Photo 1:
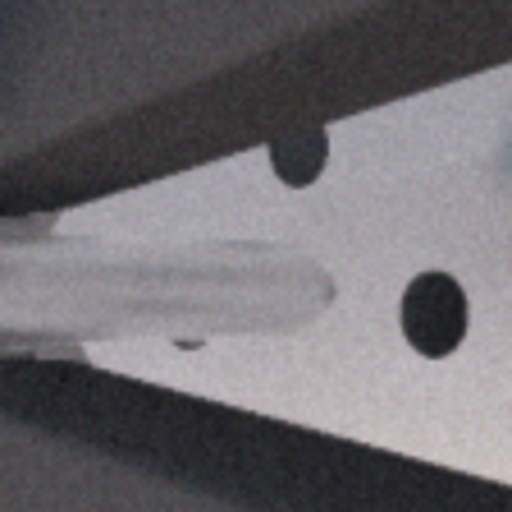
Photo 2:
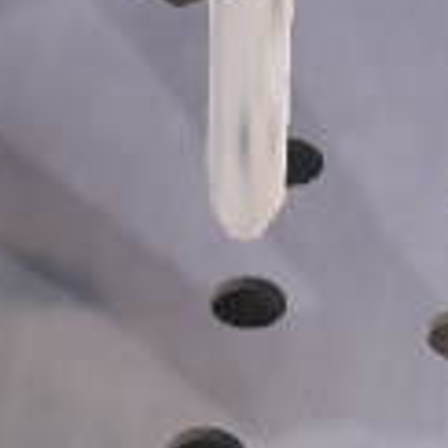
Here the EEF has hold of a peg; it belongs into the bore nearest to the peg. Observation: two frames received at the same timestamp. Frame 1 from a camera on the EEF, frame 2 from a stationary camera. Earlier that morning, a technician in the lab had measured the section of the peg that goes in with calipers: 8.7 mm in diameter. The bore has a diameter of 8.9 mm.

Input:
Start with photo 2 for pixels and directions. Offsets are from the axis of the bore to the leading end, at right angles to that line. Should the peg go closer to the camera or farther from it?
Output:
Farther
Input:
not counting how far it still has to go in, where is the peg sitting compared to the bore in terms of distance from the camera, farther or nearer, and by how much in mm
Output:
nearer, 3.9 mm
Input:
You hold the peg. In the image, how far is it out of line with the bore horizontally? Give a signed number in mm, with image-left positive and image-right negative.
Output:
+0.7 mm
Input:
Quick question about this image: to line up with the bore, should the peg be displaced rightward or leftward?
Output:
It should be displaced rightward.
